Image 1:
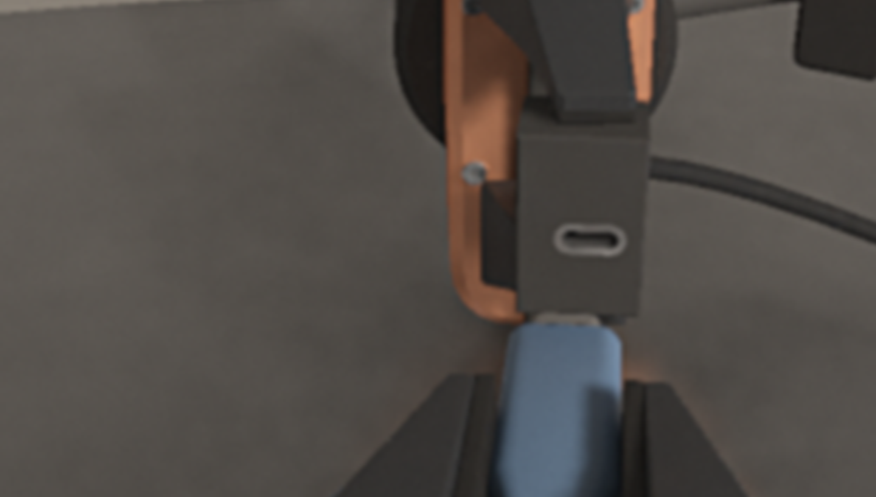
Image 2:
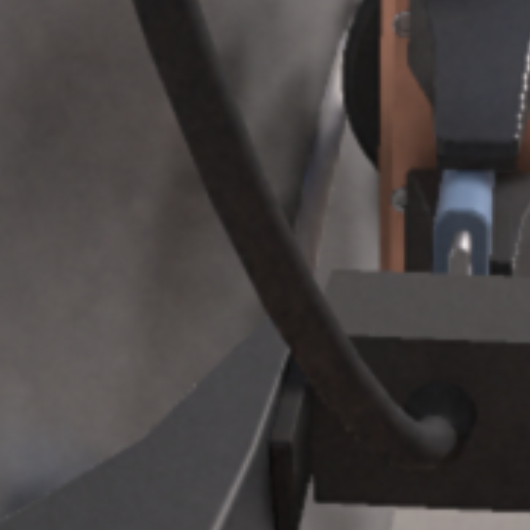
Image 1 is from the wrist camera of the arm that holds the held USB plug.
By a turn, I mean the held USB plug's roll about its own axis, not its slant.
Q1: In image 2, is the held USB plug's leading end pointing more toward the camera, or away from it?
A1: toward
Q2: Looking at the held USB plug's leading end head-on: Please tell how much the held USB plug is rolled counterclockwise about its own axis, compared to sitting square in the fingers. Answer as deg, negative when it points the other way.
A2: 0
